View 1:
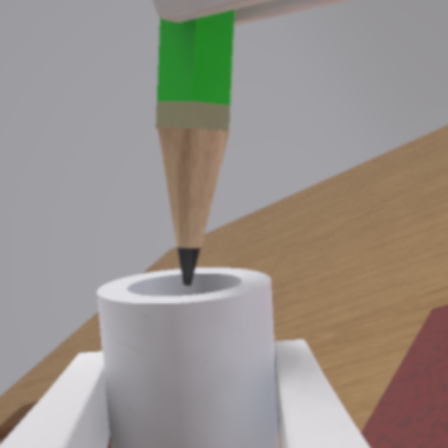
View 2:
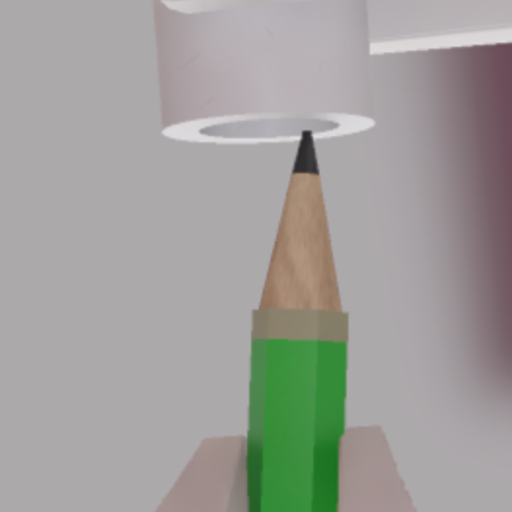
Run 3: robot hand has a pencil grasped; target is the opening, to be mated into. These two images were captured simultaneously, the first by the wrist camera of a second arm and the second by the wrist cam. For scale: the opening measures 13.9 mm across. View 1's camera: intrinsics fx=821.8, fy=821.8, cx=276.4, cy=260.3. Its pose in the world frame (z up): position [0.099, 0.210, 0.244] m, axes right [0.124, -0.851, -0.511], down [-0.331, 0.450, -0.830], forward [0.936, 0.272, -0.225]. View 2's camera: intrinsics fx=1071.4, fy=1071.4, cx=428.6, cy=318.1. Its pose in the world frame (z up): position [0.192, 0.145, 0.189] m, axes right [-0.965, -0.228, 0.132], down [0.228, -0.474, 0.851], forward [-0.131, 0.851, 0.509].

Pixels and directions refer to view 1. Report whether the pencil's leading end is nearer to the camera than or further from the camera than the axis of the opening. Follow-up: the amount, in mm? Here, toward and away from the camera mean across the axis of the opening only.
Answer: Nearer, 3.8 mm

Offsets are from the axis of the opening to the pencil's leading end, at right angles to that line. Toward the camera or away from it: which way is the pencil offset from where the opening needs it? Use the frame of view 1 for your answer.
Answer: Toward

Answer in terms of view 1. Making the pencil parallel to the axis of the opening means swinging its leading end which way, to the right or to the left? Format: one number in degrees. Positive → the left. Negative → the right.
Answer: -6

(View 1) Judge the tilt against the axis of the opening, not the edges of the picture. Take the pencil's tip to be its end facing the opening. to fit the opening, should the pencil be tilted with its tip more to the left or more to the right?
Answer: right

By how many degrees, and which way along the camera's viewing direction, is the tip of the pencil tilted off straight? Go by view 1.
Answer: 5° toward the camera
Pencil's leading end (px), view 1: (187, 285)
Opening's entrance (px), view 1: (184, 284)
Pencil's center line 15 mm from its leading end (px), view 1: (192, 155)
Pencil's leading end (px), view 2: (307, 131)
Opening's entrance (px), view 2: (270, 128)
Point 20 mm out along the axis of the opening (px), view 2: (284, 330)
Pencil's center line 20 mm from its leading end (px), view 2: (299, 334)
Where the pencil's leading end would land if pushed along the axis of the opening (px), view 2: (306, 125)
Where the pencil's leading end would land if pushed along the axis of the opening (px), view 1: (187, 290)

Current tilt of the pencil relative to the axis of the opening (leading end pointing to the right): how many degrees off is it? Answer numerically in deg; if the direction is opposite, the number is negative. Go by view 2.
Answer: 6

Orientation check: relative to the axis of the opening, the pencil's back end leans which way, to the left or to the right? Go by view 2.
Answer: Left

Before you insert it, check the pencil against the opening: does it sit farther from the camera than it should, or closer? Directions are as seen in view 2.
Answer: Closer

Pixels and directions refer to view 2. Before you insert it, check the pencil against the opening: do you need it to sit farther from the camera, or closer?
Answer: Farther
